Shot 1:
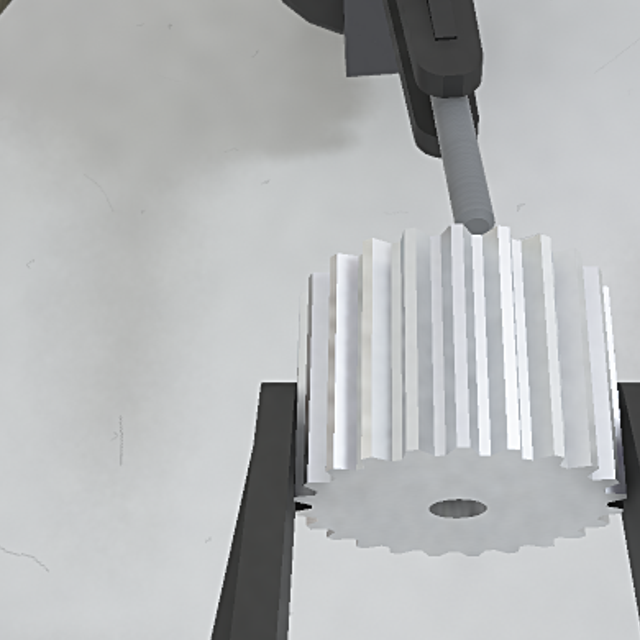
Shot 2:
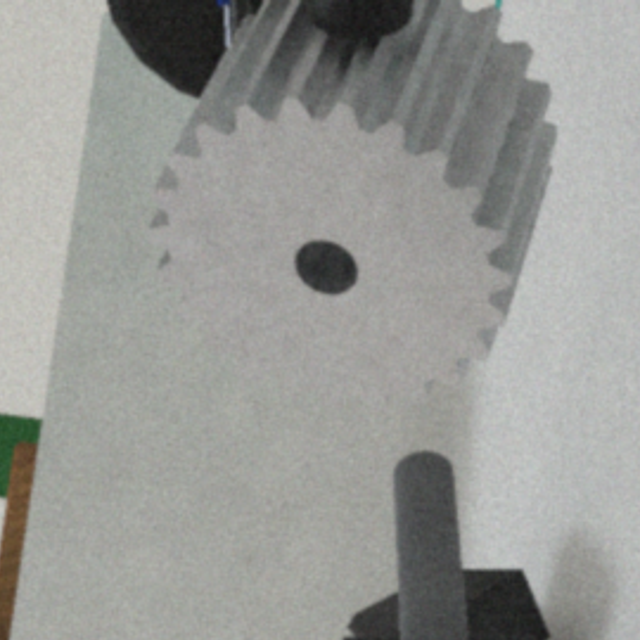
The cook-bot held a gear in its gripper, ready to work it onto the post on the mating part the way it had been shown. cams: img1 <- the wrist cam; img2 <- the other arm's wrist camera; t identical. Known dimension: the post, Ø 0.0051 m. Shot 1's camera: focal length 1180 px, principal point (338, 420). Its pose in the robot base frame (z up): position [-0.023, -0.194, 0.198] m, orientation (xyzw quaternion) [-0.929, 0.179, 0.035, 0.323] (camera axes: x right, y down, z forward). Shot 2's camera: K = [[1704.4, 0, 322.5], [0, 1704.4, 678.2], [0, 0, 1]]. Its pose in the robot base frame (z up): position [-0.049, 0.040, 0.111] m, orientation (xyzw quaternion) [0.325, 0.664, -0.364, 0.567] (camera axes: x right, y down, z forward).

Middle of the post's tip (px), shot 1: (476, 228)
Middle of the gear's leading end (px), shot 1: (452, 307)
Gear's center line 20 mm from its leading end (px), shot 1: (457, 478)
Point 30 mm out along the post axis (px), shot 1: (514, 413)
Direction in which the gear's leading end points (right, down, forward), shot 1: [0.01, -0.92, 0.40]
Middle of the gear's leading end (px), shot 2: (326, 267)
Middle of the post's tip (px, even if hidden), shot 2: (423, 468)
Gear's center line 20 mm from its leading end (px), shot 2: (378, 142)
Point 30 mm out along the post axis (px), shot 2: (410, 271)
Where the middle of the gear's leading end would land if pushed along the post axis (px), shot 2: (326, 410)
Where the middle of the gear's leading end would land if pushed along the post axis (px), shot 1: (429, 182)
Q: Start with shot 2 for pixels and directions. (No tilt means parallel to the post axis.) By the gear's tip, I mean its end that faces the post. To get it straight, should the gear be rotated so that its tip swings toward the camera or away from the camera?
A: Toward the camera
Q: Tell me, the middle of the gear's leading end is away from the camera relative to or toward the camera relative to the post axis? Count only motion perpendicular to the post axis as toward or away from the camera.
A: Toward
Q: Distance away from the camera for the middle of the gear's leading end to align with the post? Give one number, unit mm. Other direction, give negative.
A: +6
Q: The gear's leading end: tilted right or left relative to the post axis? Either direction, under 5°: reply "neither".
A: Left
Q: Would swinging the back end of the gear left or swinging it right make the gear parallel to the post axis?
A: Left
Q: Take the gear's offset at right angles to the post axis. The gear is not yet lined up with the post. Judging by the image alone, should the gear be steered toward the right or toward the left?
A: Toward the right
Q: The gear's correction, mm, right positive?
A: 8 mm
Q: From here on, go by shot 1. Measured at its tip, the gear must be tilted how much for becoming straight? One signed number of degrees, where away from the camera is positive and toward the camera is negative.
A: +14°
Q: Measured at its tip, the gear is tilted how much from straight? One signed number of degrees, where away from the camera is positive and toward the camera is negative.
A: -14°
